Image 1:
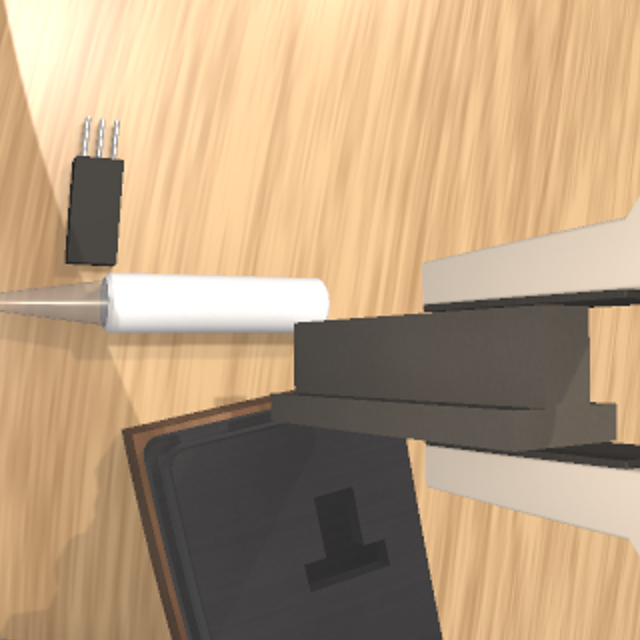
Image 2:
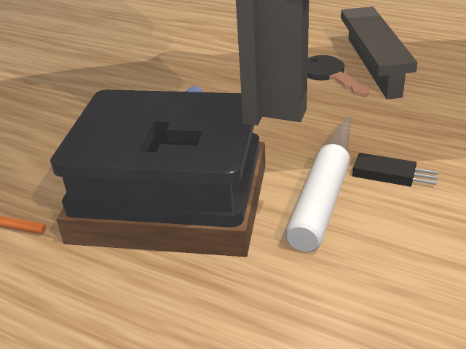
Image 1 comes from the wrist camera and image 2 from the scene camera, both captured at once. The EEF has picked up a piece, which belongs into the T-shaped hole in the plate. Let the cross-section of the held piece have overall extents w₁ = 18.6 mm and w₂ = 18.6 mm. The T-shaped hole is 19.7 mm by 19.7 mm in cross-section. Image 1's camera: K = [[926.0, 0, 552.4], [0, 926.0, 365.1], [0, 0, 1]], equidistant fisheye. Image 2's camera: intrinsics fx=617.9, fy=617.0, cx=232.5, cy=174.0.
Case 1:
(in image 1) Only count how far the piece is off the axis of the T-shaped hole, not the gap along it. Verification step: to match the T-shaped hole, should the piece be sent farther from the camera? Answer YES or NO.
YES
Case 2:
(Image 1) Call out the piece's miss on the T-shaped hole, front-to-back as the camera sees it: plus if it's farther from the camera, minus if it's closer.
-20.7 mm
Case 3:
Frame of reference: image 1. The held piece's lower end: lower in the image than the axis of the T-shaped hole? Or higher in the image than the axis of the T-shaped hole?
Higher
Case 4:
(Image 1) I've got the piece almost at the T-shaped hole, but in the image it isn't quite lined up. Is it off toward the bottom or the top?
top
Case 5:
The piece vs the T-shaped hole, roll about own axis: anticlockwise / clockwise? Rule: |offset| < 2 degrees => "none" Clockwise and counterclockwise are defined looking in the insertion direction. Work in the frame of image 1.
Clockwise
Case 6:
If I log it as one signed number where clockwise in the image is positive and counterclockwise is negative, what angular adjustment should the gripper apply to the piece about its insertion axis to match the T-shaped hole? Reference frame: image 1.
-10°
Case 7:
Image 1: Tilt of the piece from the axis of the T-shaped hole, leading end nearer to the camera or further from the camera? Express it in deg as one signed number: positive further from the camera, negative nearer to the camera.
-3
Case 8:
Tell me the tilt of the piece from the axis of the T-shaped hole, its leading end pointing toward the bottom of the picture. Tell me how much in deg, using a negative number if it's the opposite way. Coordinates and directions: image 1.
2
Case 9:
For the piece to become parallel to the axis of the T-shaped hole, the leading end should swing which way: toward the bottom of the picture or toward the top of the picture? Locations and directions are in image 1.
Up
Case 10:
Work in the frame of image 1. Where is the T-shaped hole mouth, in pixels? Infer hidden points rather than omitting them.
(342, 536)
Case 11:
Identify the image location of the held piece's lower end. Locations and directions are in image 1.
(312, 370)
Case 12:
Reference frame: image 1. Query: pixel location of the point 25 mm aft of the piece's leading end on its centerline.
(378, 372)
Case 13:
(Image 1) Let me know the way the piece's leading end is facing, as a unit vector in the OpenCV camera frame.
[-0.67, -0.01, 0.74]
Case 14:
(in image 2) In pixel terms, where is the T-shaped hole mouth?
(173, 137)
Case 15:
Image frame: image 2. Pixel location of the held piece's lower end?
(277, 111)
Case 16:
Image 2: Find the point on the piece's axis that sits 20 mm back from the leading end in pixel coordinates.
(276, 60)
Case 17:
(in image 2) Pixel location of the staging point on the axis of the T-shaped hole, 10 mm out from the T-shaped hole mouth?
(169, 113)
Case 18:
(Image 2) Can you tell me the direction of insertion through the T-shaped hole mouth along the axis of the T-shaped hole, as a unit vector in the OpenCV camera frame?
[0.06, 0.80, 0.59]
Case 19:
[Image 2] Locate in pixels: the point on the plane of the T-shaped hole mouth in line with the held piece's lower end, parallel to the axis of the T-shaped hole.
(277, 135)
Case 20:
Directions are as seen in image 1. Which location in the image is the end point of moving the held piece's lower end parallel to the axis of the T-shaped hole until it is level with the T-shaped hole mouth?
(294, 369)
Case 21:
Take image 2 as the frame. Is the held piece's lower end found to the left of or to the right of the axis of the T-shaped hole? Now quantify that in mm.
37.0 mm right
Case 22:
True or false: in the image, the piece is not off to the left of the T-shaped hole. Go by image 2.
True
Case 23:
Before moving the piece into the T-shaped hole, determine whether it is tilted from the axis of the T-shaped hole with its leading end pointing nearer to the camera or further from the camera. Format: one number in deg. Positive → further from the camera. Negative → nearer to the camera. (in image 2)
4
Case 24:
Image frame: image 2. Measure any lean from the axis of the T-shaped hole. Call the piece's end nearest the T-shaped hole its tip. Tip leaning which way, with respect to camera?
Away from the camera.
